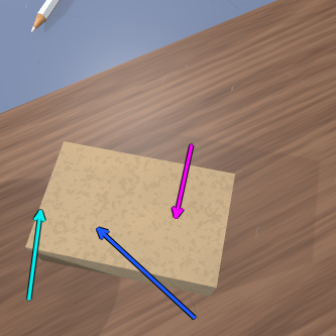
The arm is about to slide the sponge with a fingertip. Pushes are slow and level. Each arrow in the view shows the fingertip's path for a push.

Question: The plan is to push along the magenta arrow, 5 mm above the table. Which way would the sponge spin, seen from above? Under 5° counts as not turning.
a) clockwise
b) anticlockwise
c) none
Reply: a

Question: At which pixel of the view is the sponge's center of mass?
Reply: (136, 218)

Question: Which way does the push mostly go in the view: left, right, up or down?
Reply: down

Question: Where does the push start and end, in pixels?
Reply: From (191, 145) to (175, 216)
